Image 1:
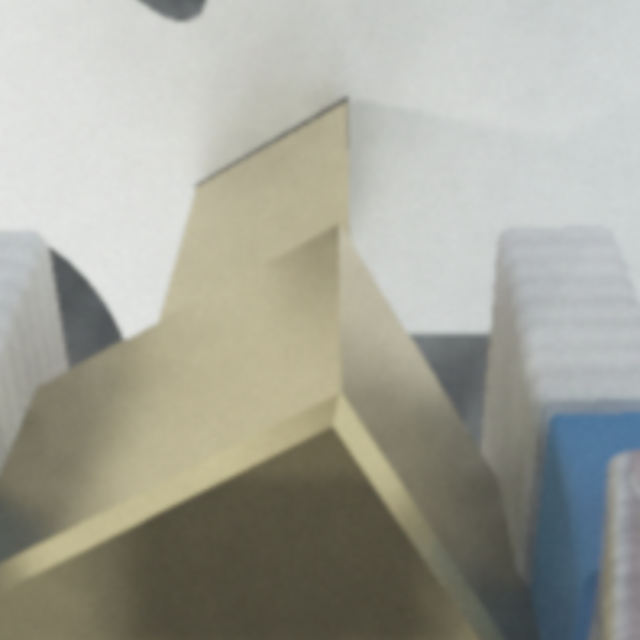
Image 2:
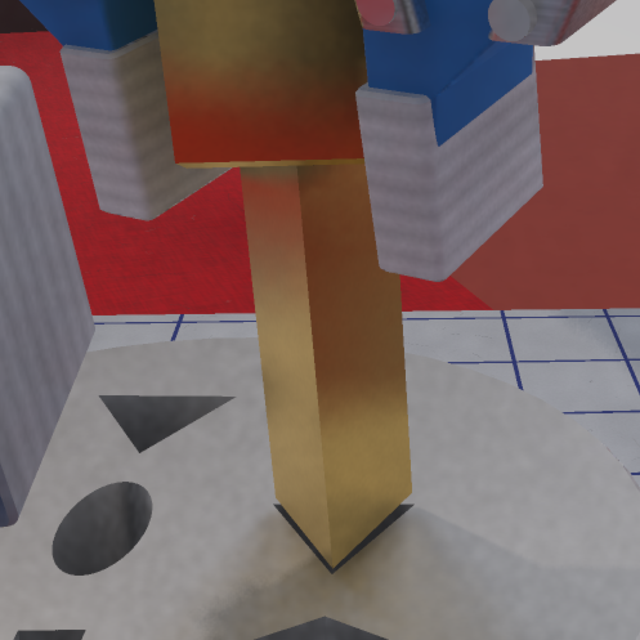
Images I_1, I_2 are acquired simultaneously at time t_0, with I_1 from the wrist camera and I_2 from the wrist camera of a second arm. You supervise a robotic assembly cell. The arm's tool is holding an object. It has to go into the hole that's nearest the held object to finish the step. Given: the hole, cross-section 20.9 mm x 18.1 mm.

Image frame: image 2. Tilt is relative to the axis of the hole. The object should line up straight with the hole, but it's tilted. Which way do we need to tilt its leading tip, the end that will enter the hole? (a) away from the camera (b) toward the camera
b
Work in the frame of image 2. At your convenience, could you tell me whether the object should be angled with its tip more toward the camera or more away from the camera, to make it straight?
Toward
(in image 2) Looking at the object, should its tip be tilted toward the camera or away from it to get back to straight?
toward
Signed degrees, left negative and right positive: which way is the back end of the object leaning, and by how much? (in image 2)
-3°
